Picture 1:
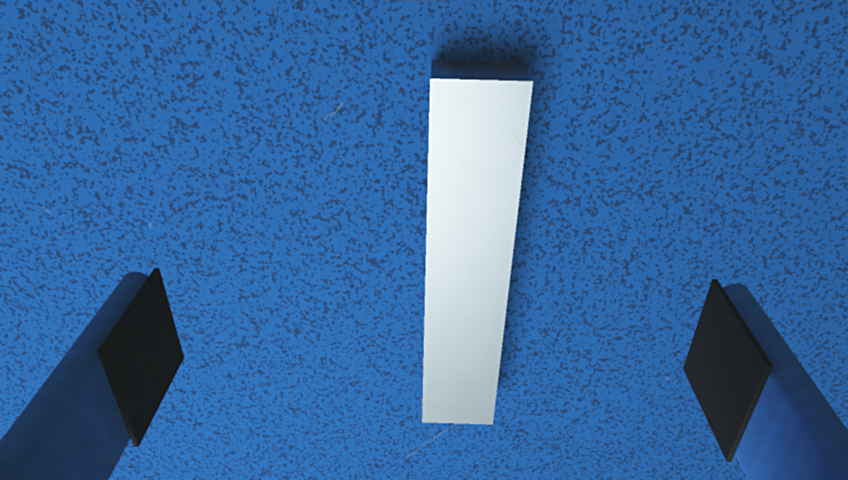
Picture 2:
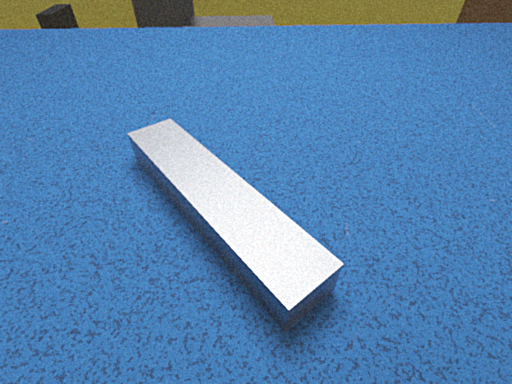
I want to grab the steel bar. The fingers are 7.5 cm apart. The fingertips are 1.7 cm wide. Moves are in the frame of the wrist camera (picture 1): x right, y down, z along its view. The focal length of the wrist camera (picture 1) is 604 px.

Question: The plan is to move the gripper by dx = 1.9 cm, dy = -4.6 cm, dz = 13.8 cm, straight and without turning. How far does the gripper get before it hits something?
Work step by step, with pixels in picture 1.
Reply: Path of the gripper's tip: [432, 320] to [478, 146]
Height above the table: 15.0 cm to 0.8 cm
Nothing is in the way.
Answer: All the way
